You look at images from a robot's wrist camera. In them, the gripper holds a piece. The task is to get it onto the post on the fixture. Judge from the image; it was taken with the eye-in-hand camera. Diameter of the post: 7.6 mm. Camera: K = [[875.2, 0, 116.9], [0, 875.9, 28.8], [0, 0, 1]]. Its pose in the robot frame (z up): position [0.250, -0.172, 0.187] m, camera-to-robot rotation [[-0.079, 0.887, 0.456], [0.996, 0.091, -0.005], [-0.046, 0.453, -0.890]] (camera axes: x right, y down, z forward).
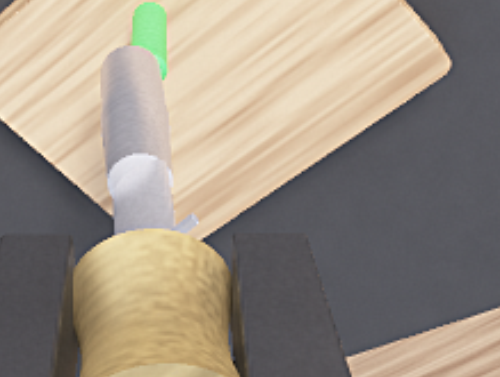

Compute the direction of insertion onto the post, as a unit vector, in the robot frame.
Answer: [0.00, 0.00, -1.00]
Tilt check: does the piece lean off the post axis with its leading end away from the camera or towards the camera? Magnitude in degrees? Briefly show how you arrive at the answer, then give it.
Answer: Leading end at (130, 71)
50 mm back along its center line: (143, 223)
If it were straight, that would be at (119, 241)
The difference has a component of 18.4 px towards the camera
At about 5.4 px/mm, that's 18.4 / 5.4 = 3.4 mm
Its back end leans asin(3.4 / 50) = 4° that way, so its leading end points away from the camera
=> away, 4 deg
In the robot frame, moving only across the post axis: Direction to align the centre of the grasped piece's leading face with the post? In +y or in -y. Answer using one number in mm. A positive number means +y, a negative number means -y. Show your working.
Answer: Move right ≈ 3.5 mm, along [-0.05, 1.00, 0.00]
Move away from the camera ≈ 0.4 mm, along [1.00, 0.05, 0.00]
y: 3.5 × 1.0 + 0.4 × 0.05 = 3.5 mm
=> 3.5
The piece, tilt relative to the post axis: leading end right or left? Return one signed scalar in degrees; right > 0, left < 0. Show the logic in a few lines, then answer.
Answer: Leading end at (130, 71)
50 mm back along its center line: (143, 223)
If it were straight, that would be at (119, 241)
The difference has a component of 23.4 px right
At about 6.87 px/mm, that's 23.4 / 6.87 = 3.4 mm
Its back end leans asin(3.4 / 50) = 4° that way, so its leading end points left
=> -4
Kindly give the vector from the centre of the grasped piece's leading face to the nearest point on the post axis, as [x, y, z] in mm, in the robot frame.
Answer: [0.2, 3.5, 0.0]
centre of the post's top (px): (148, 72)
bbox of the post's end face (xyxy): [133, 59, 163, 85]
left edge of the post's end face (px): (133, 71)
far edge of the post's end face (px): (147, 85)
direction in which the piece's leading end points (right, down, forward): [-0.02, -0.39, 0.92]
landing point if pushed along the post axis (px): (130, 70)
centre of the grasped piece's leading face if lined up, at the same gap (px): (148, 74)
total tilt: 6 deg
